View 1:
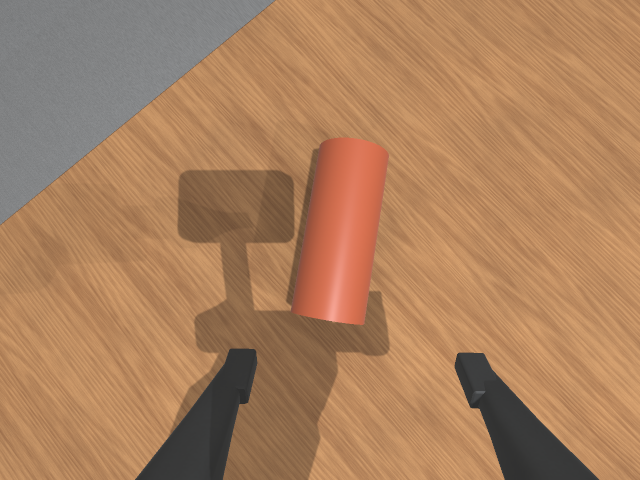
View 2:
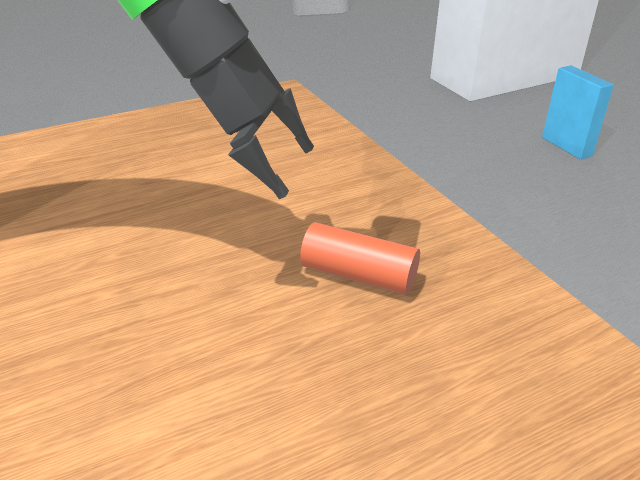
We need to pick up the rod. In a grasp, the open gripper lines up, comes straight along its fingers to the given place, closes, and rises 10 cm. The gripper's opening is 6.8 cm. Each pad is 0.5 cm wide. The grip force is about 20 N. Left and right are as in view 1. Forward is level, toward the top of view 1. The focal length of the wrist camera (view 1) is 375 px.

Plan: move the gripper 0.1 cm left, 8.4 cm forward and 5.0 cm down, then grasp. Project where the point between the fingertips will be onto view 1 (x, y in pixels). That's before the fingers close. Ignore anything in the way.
(344, 170)

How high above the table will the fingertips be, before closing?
5.2 cm

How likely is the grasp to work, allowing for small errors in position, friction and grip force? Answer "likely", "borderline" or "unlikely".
unlikely

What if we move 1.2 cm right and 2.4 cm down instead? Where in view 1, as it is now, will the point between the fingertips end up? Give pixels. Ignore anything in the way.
(380, 348)

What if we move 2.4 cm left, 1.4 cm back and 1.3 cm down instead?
(289, 391)
